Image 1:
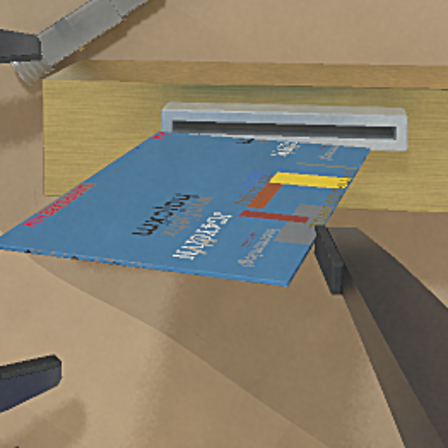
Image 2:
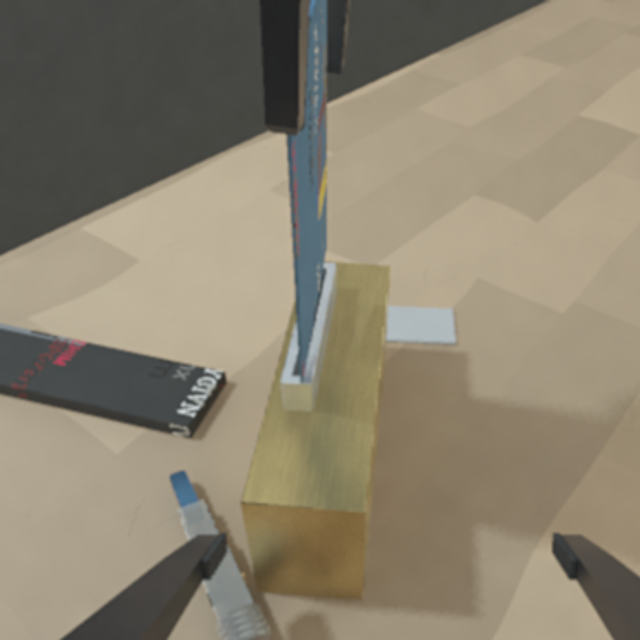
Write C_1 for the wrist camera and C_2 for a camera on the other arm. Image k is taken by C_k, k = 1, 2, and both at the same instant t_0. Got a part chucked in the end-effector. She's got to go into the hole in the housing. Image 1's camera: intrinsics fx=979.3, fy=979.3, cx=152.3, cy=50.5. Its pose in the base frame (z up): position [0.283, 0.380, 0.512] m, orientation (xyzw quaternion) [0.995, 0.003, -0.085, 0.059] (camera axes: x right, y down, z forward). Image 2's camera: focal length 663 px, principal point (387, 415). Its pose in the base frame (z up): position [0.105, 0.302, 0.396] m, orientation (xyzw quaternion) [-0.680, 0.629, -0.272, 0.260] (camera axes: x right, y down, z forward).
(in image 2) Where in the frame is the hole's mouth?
(311, 316)

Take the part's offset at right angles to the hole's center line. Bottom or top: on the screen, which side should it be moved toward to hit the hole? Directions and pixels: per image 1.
top

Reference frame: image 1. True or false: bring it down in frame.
False

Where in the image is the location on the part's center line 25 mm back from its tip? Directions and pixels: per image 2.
(312, 251)

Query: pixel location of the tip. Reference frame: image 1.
(260, 140)

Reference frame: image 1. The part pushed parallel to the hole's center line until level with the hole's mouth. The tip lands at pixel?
(261, 136)

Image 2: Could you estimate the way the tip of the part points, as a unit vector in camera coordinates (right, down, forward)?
[-0.08, 0.54, 0.84]

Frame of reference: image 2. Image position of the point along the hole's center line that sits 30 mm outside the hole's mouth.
(307, 231)

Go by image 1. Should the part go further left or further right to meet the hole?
right

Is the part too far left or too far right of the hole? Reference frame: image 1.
left

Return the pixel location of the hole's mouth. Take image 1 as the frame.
(281, 130)

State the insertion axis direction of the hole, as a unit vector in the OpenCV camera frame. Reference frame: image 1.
[0.17, -0.12, 0.98]

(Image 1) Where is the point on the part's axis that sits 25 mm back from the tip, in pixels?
(232, 167)

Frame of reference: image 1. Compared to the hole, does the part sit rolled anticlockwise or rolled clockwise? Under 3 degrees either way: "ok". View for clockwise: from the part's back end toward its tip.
ok

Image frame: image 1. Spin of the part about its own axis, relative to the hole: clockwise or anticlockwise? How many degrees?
0 degrees

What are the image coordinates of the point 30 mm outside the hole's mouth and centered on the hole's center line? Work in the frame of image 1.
(276, 156)

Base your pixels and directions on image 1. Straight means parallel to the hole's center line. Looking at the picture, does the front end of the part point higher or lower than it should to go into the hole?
higher

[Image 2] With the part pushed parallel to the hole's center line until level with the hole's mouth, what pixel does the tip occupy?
(314, 326)

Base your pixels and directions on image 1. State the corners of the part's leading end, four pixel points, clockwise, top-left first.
(163, 131), (364, 147), (364, 150), (164, 135)

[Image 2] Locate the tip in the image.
(314, 312)

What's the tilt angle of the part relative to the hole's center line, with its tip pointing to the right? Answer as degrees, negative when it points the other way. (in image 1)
11

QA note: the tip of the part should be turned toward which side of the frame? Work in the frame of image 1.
Left

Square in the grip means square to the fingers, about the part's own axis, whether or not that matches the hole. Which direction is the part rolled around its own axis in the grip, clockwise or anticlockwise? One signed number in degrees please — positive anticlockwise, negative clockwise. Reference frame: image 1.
1

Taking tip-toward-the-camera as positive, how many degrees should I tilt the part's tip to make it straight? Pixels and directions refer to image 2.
12 degrees

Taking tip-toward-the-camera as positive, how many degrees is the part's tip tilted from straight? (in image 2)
-12 degrees
